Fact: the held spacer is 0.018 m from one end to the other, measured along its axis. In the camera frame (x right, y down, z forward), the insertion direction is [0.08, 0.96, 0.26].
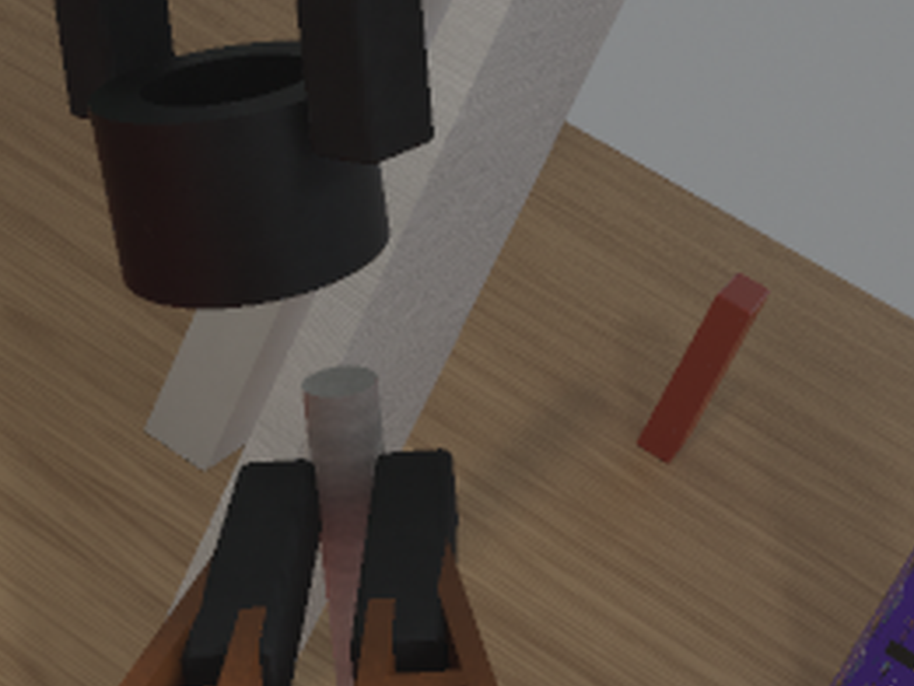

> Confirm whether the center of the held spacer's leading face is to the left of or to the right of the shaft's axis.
Left
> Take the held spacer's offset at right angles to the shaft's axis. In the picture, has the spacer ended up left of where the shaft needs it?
Yes
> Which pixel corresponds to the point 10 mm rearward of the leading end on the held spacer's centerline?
(241, 159)
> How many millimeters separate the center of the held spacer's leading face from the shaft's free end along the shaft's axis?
16.9 mm
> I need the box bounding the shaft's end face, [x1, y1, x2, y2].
[301, 365, 377, 397]
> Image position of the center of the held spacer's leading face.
(257, 254)
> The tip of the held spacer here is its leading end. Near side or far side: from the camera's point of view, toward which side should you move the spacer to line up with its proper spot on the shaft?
Far side
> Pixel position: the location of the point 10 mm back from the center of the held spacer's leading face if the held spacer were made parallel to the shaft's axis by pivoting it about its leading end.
(246, 157)
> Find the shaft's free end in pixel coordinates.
(339, 381)
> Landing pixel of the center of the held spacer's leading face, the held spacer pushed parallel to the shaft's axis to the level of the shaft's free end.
(276, 410)
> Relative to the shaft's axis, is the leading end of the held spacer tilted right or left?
Right
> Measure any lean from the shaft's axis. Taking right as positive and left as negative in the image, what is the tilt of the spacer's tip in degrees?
3°
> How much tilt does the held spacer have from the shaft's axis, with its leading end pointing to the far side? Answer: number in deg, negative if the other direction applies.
2
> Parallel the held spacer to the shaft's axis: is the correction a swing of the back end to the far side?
Yes
